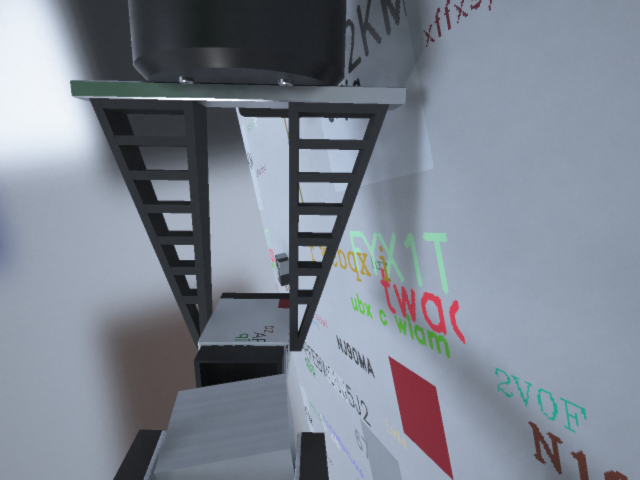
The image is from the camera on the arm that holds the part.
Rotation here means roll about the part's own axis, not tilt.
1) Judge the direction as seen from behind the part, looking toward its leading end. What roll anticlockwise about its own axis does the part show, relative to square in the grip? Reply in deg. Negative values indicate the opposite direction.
6.6
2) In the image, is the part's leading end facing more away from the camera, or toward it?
Away
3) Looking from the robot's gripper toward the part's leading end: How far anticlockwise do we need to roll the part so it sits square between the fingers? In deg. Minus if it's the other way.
-6.6
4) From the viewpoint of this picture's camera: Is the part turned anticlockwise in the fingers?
Yes
